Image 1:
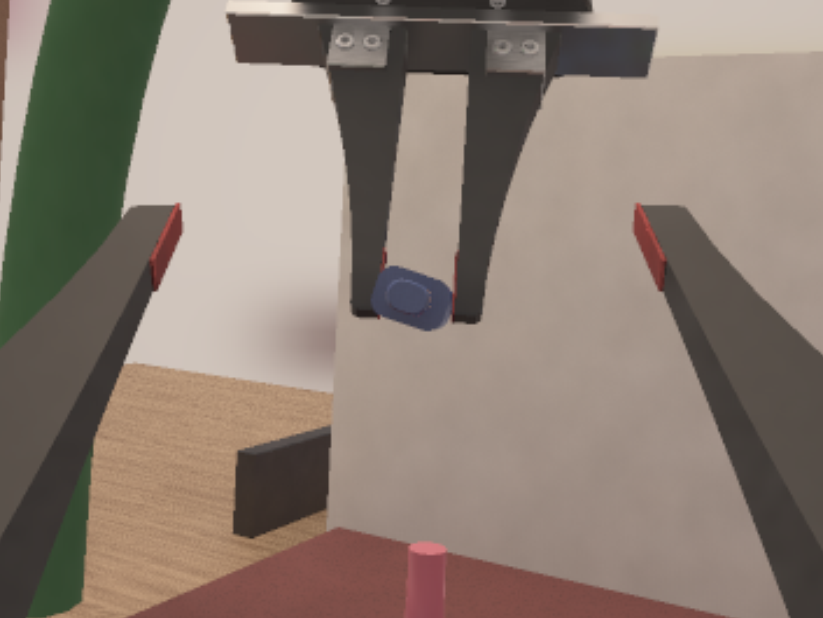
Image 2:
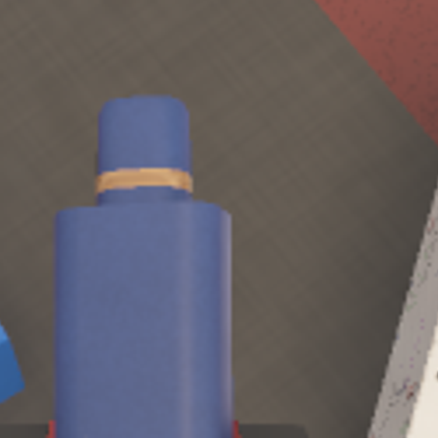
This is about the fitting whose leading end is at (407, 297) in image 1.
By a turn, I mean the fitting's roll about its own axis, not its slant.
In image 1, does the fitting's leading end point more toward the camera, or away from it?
toward

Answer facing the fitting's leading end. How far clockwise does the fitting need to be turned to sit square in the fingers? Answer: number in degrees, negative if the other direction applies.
-15

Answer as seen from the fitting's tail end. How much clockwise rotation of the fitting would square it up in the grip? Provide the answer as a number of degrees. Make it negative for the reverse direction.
15

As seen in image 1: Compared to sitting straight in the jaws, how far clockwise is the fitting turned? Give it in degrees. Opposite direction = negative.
15

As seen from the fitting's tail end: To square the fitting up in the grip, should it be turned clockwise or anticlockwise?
clockwise
